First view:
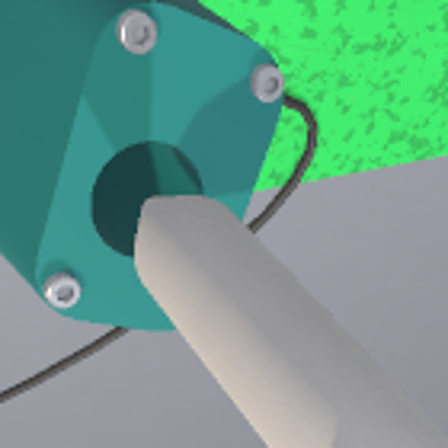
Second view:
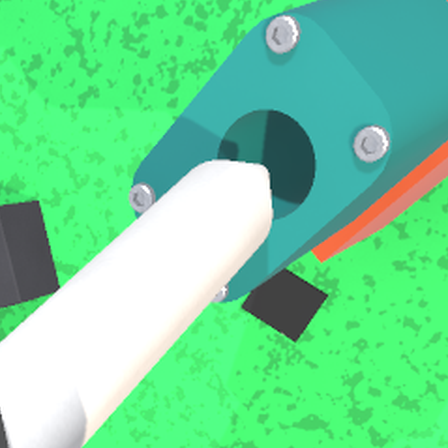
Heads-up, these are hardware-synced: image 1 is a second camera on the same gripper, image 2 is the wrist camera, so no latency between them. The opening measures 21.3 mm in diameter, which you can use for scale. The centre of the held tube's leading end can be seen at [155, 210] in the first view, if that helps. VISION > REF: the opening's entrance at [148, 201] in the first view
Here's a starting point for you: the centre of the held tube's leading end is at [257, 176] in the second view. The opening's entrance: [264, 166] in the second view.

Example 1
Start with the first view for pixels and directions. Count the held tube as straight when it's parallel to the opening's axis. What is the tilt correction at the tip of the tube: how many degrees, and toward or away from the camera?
8° toward the camera
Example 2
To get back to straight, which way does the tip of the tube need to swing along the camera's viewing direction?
Toward the camera
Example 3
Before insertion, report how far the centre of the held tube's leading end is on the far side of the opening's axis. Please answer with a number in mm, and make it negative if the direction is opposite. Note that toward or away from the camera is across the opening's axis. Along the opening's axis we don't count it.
-0.9
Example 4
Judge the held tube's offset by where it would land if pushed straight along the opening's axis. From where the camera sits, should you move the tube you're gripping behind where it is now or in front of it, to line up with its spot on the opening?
Behind
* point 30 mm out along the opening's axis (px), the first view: [239, 283]
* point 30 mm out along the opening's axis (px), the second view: [184, 209]
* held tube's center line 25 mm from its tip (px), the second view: [204, 229]
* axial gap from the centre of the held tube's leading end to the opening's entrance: 4.1 mm
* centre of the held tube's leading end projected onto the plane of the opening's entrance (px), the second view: [267, 170]
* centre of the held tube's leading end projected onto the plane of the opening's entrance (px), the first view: [143, 199]
